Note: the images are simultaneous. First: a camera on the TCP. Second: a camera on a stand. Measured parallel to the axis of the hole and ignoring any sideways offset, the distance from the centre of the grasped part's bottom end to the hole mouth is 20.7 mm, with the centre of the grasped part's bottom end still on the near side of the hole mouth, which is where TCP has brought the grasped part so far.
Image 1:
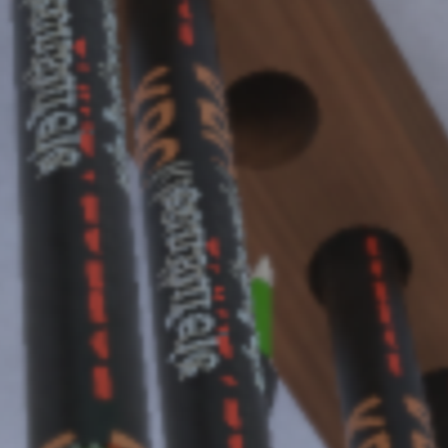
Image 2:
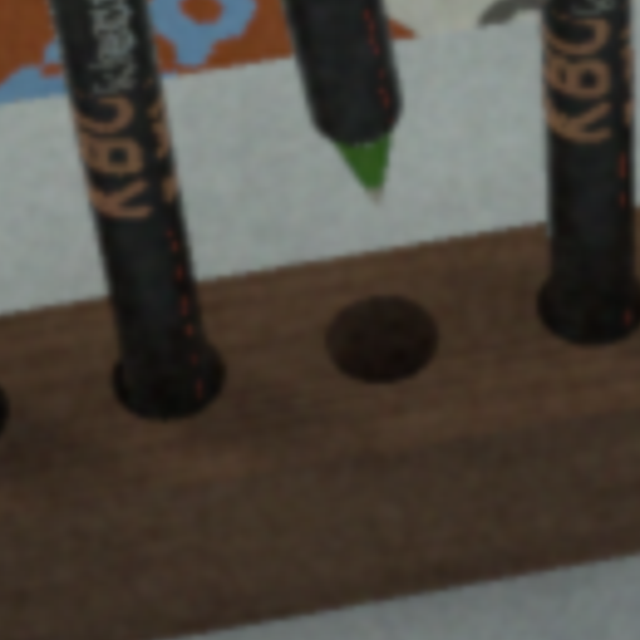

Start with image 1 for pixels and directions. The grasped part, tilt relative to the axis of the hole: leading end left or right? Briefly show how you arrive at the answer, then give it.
Leading end at [265, 260]
10 mm back along its center line: [246, 330]
If it were straight, that would be at [274, 326]
The difference has a component of 28.6 px left
At about 11.93 px/mm, that's 28.6 / 11.93 = 2.4 mm
Its back end leans asin(2.4 / 10) = 14° that way, so its leading end points right
Answer: Right

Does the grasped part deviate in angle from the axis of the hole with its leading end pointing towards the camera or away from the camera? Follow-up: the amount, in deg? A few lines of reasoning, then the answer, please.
Leading end at [265, 260]
10 mm back along its center line: [246, 330]
If it were straight, that would be at [274, 326]
The difference has a component of 0.9 px away from the camera
At about 10.04 px/mm, that's 0.9 / 10.04 = 0.1 mm
Its back end leans asin(0.1 / 10) = 1° that way, so its leading end points towards the camera
Answer: 1° towards
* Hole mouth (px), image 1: [265, 120]
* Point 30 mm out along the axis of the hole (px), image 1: [293, 304]
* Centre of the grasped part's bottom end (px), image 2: [377, 201]
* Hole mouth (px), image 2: [382, 339]
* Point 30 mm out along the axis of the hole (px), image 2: [358, 107]
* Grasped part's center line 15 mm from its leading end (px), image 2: [357, 113]
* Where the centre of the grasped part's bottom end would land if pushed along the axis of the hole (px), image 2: [392, 356]
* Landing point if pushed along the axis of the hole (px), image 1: [247, 136]

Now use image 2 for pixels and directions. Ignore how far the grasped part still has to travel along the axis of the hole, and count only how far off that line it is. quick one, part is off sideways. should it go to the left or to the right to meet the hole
to the left

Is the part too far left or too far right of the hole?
right
